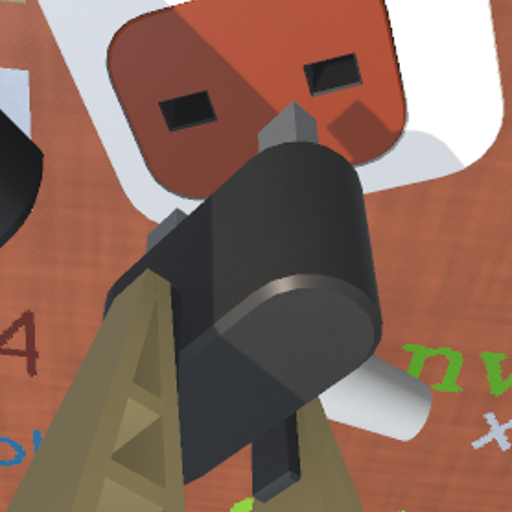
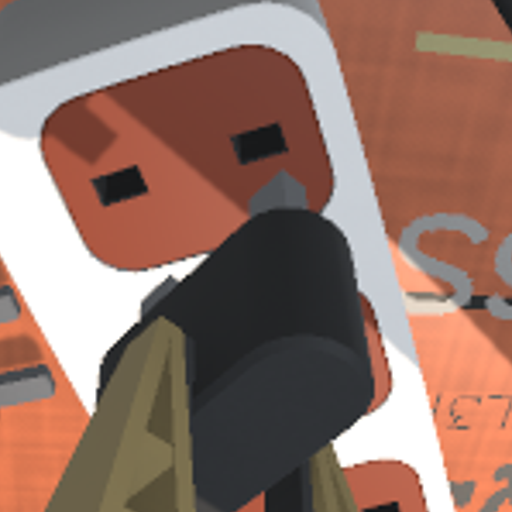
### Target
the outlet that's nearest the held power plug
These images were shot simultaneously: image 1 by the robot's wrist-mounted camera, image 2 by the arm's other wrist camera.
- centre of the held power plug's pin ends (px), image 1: (227, 177)
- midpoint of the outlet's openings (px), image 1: (259, 93)
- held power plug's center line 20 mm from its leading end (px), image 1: (226, 277)
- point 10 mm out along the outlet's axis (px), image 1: (257, 131)
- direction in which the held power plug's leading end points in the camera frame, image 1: [0.01, -0.69, 0.72]
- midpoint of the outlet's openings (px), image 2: (188, 165)
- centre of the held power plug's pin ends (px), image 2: (219, 244)
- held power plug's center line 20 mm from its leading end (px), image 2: (220, 341)
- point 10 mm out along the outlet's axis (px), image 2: (190, 200)
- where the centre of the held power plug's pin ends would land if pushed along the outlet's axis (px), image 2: (213, 164)
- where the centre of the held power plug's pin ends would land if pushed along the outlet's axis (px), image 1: (233, 92)
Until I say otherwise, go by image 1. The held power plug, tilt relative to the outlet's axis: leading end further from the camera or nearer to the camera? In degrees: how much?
0 degrees
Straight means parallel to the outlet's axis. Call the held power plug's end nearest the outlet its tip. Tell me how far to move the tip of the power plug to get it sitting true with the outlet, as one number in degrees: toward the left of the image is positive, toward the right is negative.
-2°
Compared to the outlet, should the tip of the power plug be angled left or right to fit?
Right.
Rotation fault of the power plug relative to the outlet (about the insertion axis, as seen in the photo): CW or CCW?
CCW
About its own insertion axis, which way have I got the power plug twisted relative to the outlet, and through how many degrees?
Counterclockwise, through 31 degrees.
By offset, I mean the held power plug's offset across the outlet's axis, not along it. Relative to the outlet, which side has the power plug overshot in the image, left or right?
Left
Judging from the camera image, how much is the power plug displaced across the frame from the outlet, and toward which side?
3.7 mm toward the left
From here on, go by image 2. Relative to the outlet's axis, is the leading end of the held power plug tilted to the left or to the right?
right
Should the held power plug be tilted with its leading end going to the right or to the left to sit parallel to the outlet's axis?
left
